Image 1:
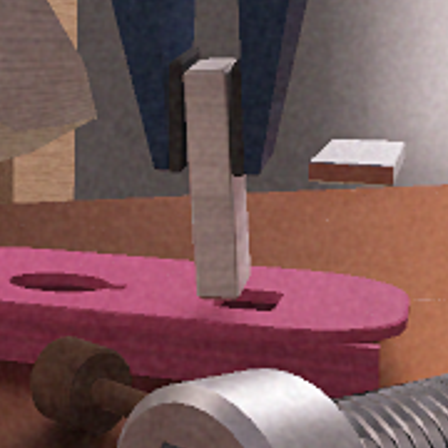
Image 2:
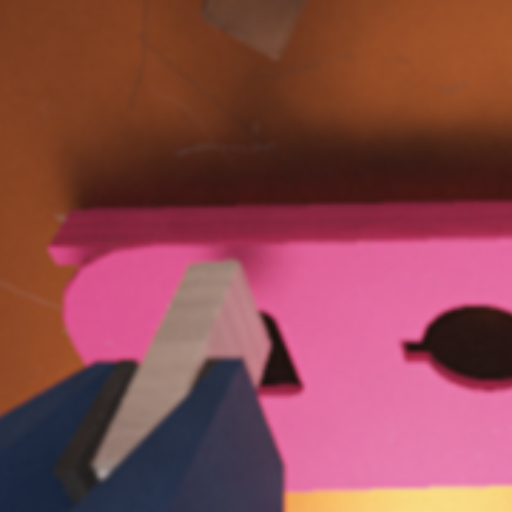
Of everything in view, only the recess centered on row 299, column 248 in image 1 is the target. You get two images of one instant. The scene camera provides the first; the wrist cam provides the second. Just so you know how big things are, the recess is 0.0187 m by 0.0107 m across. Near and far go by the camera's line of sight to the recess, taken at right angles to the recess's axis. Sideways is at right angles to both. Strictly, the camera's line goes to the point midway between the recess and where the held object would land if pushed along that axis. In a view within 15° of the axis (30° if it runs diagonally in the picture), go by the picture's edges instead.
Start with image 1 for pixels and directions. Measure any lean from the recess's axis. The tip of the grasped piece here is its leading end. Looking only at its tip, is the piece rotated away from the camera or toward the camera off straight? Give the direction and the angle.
Away from the camera, 5°
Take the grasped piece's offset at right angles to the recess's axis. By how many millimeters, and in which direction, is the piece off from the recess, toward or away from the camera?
13.6 mm toward the camera
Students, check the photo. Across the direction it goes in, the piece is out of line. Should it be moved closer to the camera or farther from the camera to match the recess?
Farther
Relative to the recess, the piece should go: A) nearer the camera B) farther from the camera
B
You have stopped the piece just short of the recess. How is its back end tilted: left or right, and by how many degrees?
Left, 4°
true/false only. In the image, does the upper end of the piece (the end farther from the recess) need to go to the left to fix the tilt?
false
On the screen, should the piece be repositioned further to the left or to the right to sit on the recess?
It should be repositioned further to the right.
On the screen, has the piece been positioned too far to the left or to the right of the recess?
It has been positioned too far to the left.
